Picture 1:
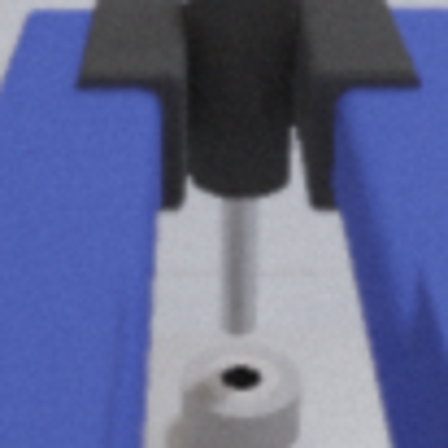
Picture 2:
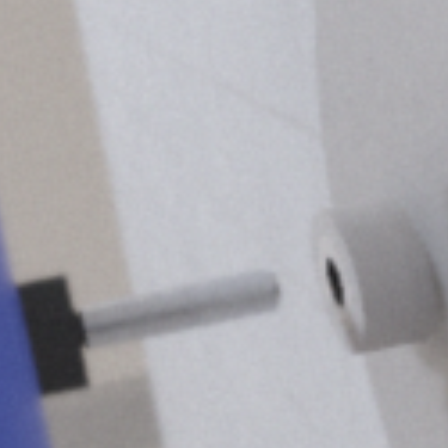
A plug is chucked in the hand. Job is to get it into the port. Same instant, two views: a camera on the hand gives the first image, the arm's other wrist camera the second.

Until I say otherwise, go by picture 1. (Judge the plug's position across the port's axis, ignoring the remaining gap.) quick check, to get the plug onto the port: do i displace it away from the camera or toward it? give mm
toward the camera, 2.0 mm
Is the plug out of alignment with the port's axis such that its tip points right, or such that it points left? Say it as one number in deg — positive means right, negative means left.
0
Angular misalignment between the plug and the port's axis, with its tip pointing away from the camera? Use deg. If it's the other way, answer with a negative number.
0
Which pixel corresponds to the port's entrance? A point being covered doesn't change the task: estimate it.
x=241, y=377
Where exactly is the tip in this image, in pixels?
x=238, y=329
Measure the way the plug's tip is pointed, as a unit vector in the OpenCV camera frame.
[0.01, 0.92, 0.39]
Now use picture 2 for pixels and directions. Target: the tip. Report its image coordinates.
x=276, y=288
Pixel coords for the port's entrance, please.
x=335, y=281
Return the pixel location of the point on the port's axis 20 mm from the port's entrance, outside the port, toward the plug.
x=109, y=329
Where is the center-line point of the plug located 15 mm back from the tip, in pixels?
x=111, y=323
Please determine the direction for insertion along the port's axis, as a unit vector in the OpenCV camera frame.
[0.98, -0.21, -0.04]
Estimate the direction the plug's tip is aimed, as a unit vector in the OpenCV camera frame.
[0.98, -0.21, -0.04]
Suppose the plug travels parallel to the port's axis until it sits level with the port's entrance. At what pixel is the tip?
x=328, y=277
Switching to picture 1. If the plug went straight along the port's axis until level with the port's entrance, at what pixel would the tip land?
x=237, y=366
